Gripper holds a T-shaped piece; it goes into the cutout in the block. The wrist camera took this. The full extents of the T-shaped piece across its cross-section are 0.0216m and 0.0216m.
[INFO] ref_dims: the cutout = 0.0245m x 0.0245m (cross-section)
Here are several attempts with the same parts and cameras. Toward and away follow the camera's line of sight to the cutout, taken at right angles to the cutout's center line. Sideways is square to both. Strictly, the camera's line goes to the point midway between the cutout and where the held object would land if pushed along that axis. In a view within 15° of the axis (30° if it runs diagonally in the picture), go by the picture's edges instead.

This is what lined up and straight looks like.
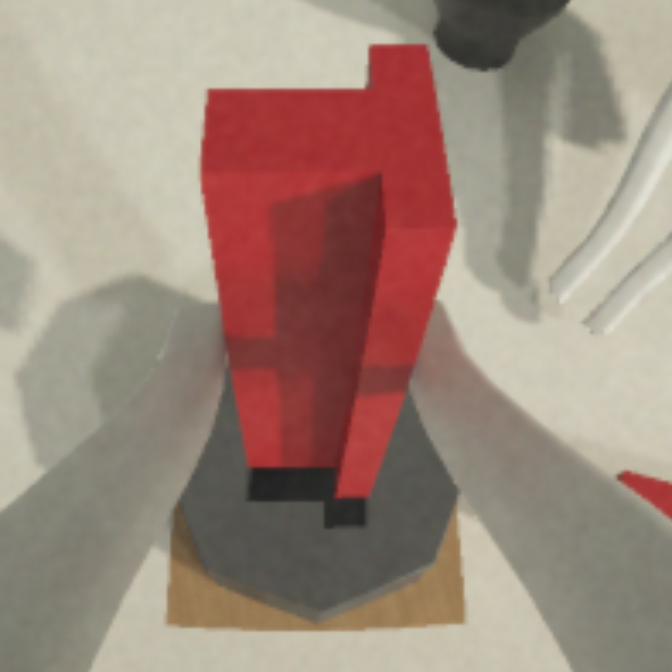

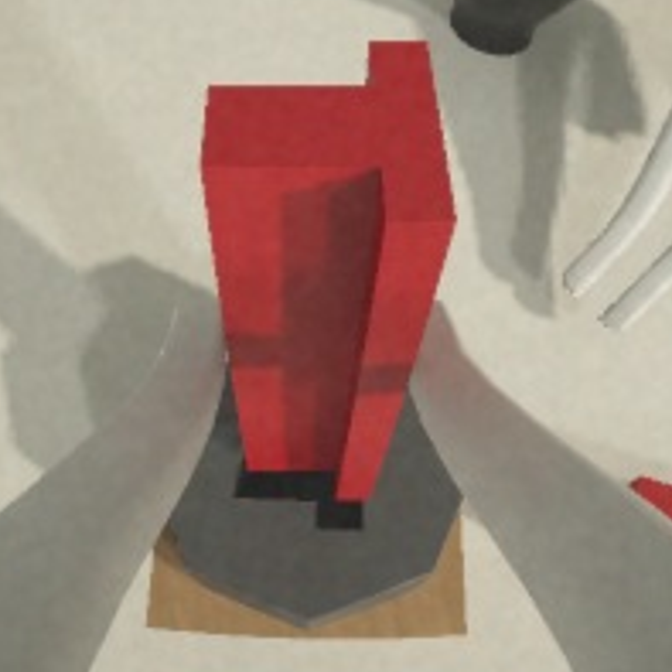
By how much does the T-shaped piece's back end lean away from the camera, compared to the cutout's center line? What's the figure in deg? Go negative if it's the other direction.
0.7
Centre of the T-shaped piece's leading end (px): (307, 446)

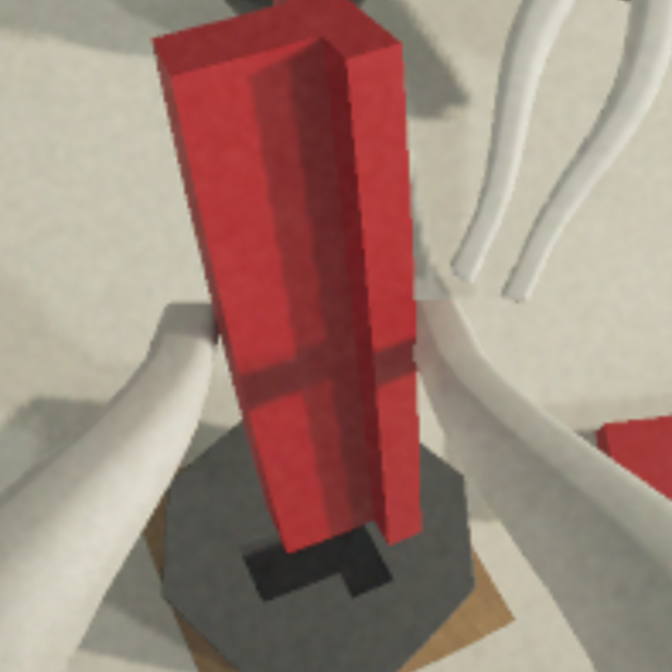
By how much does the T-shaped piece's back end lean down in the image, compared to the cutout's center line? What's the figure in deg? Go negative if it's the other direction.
-17.8
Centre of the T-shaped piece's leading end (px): (336, 510)

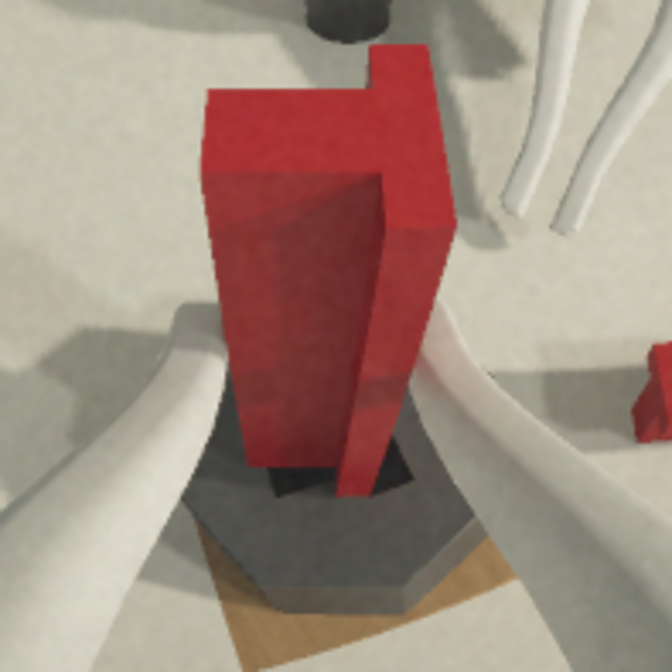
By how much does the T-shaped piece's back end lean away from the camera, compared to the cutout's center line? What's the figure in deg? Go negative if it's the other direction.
-6.7
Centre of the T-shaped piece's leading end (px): (307, 443)

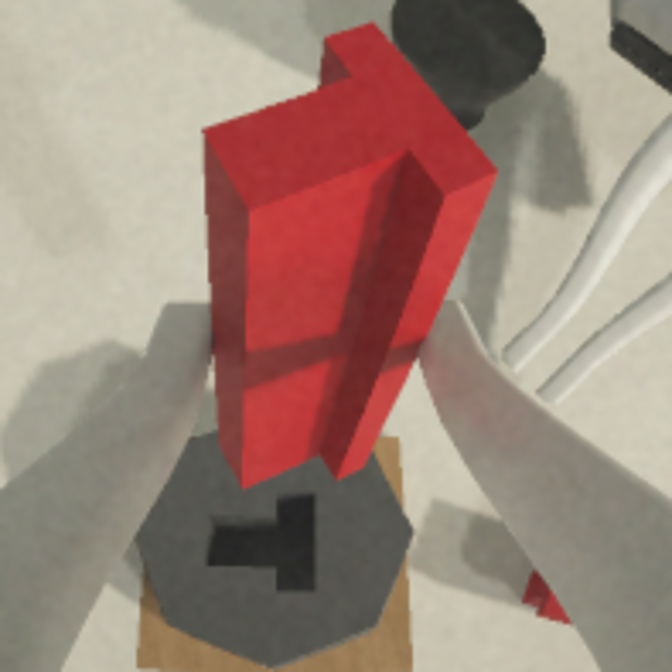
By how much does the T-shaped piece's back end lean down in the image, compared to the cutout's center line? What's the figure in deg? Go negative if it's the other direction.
-0.1
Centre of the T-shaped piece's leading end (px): (283, 443)

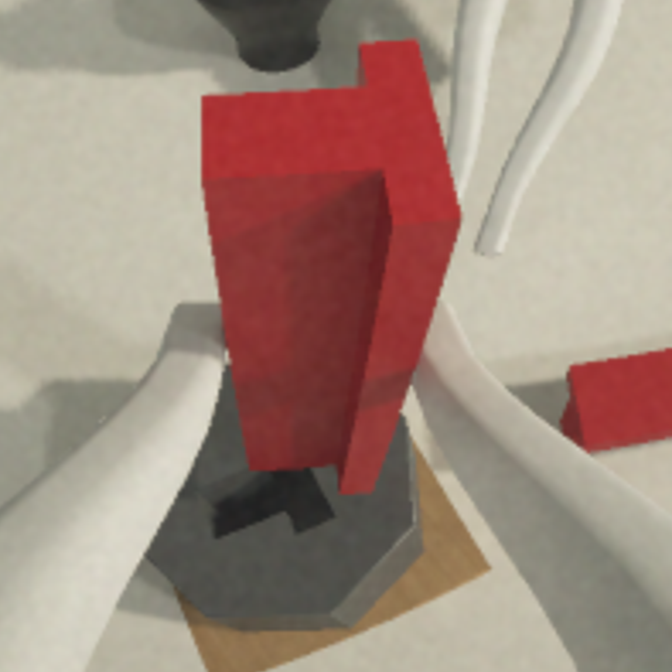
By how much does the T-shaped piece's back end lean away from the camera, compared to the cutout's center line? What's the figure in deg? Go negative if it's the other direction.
-7.9
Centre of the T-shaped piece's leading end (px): (306, 443)

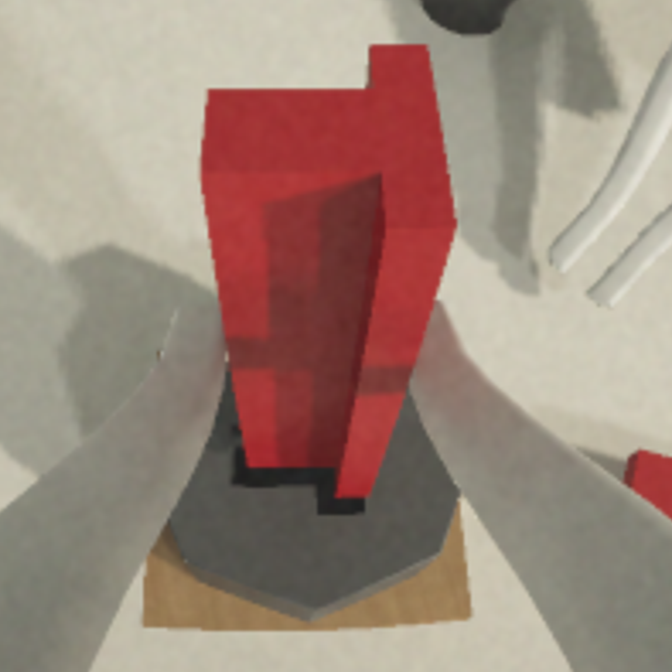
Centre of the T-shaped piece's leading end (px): (307, 443)

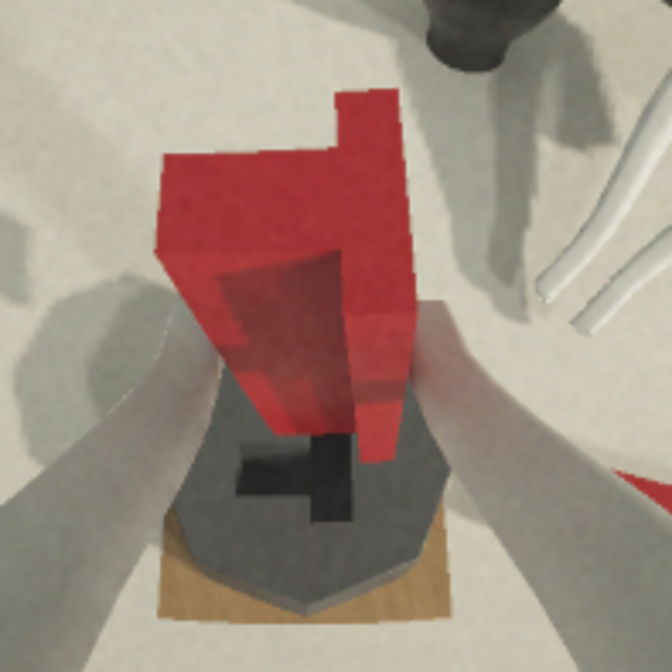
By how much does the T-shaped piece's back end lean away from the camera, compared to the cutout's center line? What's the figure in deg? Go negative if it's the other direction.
-8.9
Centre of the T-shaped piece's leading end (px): (332, 409)
